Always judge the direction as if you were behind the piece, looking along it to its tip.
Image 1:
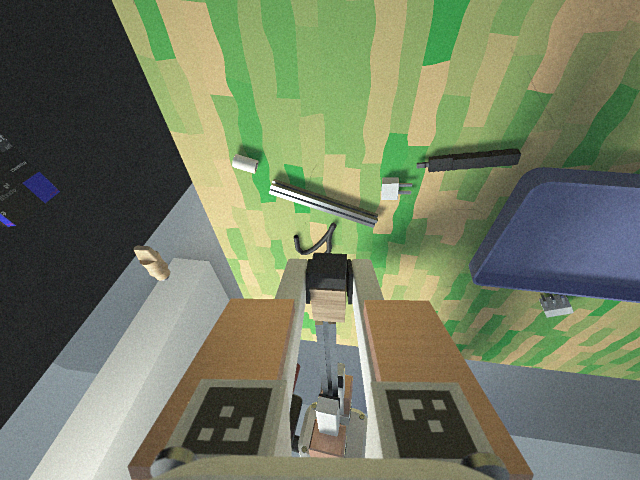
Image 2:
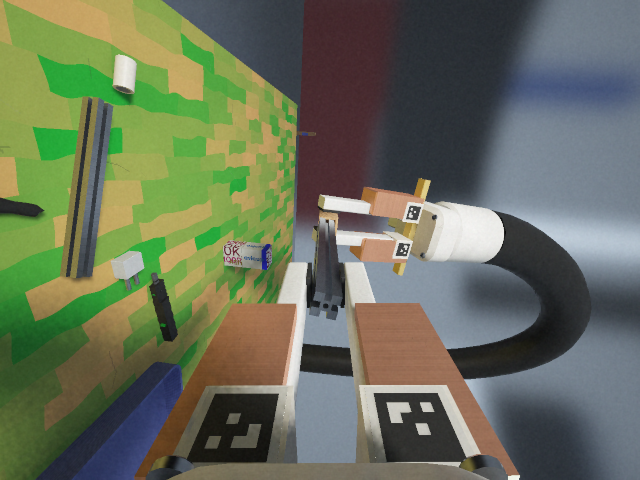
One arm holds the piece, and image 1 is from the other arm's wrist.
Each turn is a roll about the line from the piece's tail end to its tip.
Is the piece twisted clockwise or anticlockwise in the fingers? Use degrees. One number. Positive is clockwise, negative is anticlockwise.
15
